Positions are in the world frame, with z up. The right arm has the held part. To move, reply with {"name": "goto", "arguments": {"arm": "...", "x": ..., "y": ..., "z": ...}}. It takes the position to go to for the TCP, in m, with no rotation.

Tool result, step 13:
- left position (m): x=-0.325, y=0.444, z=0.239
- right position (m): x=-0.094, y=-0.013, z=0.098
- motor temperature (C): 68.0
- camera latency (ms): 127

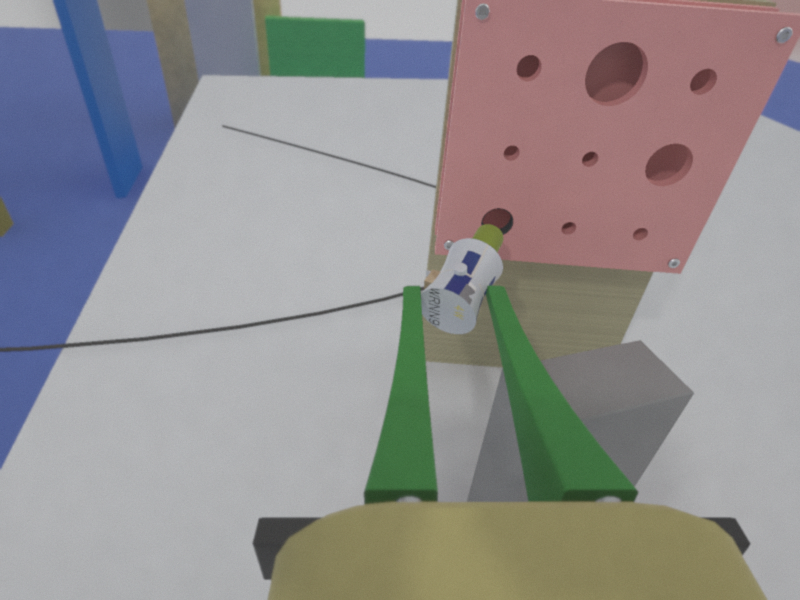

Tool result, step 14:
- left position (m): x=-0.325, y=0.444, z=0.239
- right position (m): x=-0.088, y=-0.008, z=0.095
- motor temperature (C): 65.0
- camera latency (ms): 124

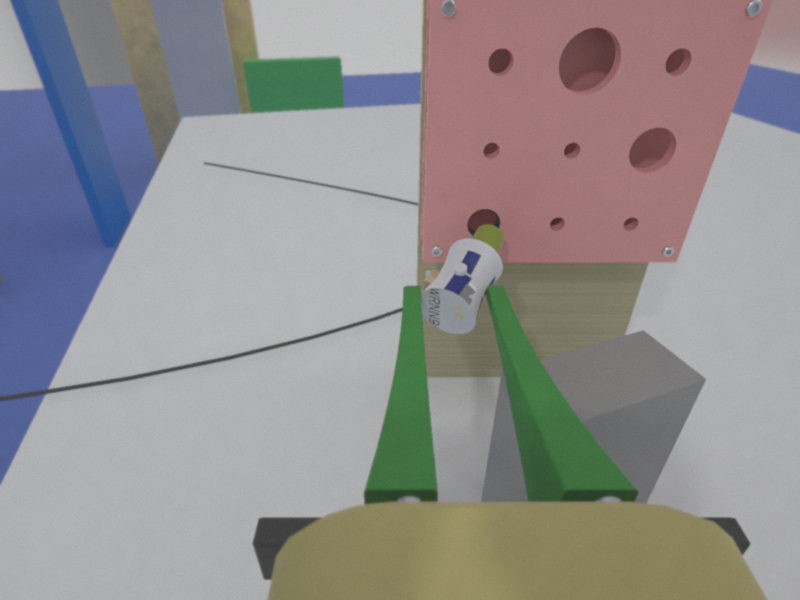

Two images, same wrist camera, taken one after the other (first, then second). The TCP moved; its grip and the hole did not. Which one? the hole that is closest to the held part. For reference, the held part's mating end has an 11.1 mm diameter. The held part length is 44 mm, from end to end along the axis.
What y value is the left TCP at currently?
0.444
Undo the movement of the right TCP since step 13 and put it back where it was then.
{"name": "goto", "arguments": {"arm": "right", "x": -0.094, "y": -0.013, "z": 0.098}}
